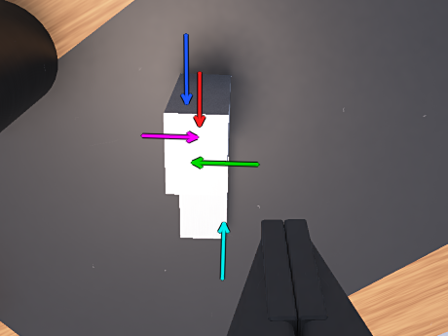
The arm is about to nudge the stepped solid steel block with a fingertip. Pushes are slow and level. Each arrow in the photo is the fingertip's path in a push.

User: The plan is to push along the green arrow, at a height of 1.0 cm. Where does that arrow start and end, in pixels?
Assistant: From (257, 164) to (193, 162)

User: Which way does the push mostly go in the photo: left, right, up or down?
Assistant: left

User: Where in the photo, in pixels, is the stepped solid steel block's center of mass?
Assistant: (202, 145)

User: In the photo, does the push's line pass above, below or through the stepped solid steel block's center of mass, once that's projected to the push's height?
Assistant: Below it

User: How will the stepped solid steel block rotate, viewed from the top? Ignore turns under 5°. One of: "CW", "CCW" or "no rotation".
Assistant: CW
